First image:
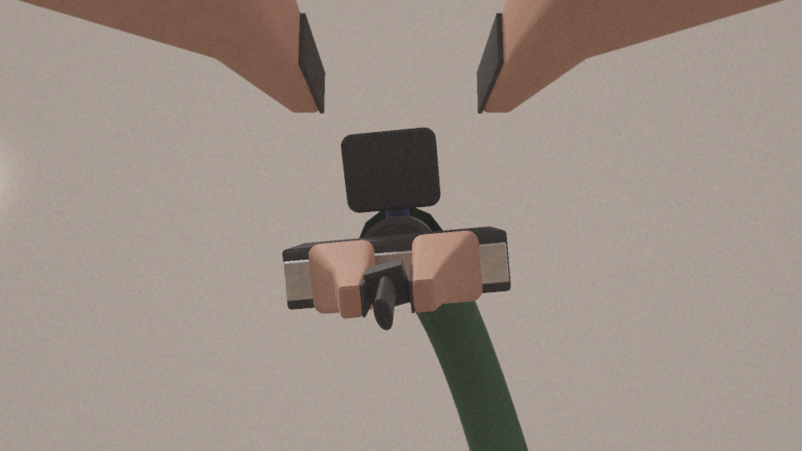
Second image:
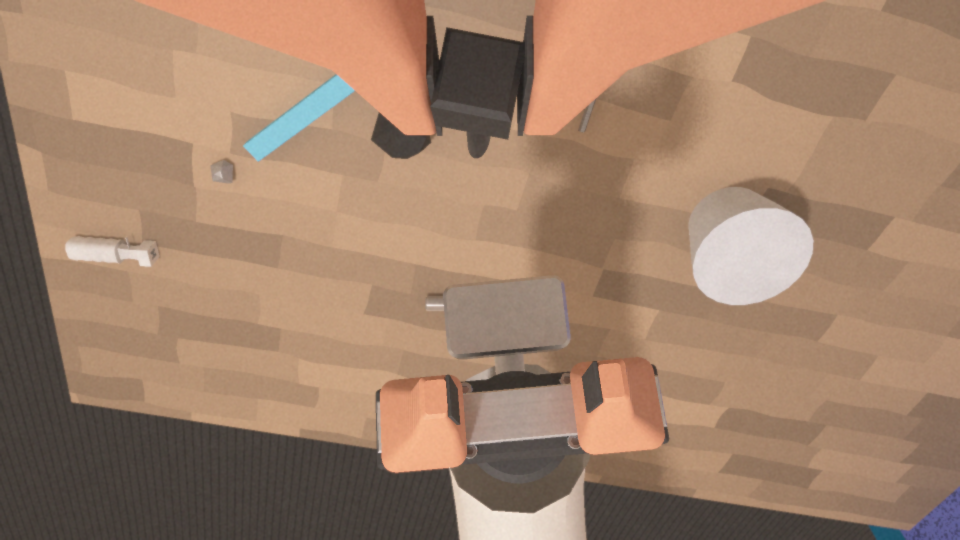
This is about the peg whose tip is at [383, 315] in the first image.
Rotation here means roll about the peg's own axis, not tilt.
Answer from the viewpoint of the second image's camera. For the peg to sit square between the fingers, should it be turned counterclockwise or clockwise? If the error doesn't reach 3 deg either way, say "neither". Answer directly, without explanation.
Counterclockwise
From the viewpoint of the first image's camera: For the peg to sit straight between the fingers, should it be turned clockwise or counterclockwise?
Clockwise
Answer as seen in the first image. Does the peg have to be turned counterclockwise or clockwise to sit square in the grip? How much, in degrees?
11 deg clockwise
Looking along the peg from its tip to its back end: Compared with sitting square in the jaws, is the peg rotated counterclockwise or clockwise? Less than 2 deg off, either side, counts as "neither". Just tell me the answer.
Counterclockwise
